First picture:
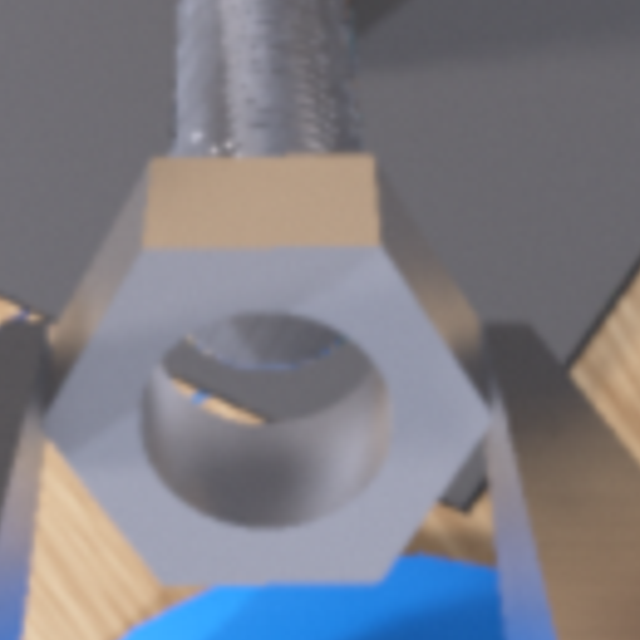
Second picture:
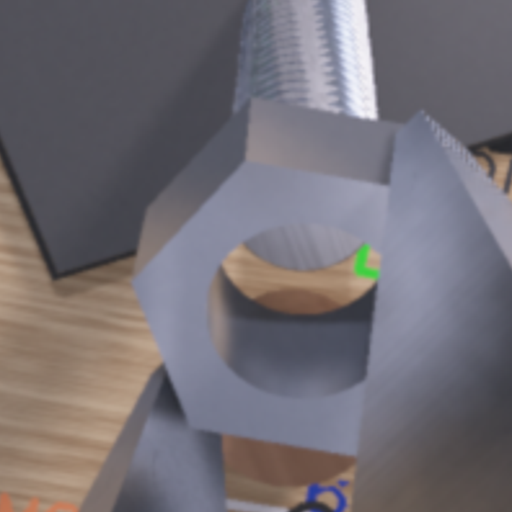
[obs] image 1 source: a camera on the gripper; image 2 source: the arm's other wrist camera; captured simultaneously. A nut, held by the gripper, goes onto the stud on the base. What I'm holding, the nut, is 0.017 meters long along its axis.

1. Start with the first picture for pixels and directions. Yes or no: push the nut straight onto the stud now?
Yes. It's lined up and straight, so push it straight on.
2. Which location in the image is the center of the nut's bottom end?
[267, 322]
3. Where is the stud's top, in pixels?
[267, 281]
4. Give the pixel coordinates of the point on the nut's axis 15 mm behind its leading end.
[266, 410]
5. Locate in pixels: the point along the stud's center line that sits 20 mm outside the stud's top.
[267, 393]
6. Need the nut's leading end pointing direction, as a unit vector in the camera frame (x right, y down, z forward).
[-0.03, -0.53, 0.85]
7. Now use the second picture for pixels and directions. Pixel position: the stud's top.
[303, 202]
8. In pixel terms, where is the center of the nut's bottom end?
[303, 234]
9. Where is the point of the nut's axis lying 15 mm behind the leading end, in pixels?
[303, 302]
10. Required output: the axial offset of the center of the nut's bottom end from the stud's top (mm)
7.9 mm
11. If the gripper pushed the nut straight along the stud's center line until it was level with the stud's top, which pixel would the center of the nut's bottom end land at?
[304, 203]
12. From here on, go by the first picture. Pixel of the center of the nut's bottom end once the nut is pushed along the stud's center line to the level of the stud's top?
[267, 280]
